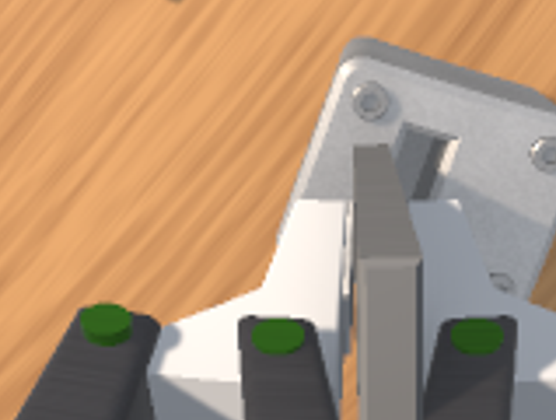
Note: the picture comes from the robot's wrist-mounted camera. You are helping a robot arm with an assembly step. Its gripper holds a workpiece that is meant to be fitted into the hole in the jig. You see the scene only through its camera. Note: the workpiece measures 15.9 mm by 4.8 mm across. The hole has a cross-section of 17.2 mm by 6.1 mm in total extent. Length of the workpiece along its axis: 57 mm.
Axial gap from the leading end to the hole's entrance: 0.6 mm
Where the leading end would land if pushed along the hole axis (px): (370, 197)

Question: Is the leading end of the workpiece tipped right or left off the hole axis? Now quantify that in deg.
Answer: 2° left

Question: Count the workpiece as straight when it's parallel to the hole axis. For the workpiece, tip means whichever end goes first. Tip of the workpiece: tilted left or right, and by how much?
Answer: Left by 2°

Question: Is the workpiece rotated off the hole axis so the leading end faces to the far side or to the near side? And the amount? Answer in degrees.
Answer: 3° to the far side

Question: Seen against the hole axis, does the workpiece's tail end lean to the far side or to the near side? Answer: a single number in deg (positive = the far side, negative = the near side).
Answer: -3

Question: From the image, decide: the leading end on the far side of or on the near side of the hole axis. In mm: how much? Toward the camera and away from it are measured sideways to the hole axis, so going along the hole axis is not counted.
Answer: 0.2 mm to the far side

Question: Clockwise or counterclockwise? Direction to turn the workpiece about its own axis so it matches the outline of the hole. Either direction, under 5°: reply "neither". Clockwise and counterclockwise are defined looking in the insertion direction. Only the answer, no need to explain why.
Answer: Clockwise
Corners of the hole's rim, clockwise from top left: (408, 130), (450, 143), (408, 252), (366, 239)
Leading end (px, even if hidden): (370, 198)
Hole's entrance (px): (408, 192)
